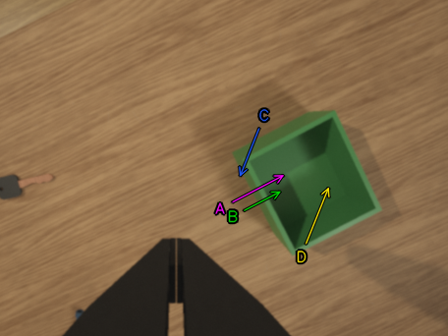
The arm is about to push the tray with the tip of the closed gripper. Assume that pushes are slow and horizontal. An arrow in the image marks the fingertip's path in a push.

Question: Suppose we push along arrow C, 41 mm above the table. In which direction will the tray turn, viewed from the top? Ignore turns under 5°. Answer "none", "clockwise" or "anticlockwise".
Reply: anticlockwise
